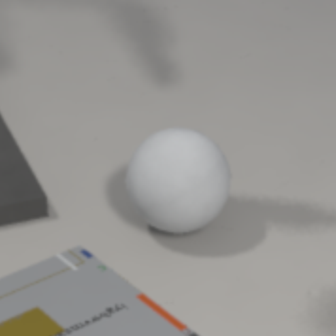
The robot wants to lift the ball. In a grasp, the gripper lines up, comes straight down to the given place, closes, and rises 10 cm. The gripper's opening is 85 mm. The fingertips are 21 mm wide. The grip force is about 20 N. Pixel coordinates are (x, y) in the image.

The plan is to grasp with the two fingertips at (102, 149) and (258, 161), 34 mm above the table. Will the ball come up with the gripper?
Yes.
